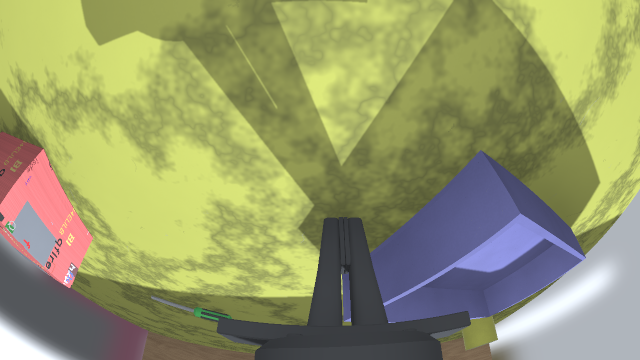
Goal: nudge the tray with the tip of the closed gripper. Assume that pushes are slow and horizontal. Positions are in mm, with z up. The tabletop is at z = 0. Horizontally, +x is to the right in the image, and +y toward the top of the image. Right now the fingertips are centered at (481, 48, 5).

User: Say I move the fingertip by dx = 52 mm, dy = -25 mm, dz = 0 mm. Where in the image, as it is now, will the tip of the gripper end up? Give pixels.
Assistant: (429, 246)

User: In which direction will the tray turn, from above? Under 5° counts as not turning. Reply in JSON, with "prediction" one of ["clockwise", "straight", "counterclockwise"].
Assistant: {"prediction": "straight"}
